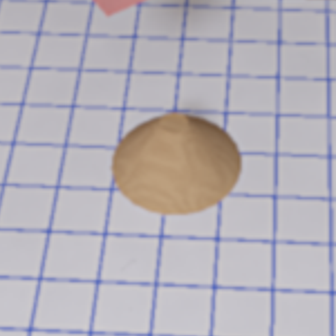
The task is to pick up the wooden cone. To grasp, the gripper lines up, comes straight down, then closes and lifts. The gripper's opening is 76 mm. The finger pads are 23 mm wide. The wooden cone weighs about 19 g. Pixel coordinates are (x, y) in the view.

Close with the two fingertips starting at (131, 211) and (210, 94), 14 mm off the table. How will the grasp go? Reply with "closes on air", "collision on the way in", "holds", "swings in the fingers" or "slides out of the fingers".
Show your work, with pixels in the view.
Way in: clear.
The fingers overlap it by 12 mm from their tips.
They meet a corner or a slope.
That's too steep for friction to hold.
Answer: slides out of the fingers
